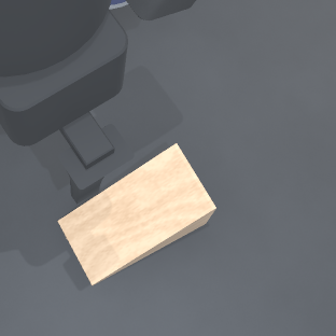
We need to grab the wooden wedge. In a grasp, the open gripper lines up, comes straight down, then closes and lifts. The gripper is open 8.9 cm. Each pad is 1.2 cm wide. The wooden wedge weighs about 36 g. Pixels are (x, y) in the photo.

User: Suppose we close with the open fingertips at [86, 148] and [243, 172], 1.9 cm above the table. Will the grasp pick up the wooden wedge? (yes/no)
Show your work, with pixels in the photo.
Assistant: Way in: clear.
The fingers overlap it by 1.7 cm from their tips.
They meet a corner or a slope.
That's too steep for friction to hold.
Answer: no
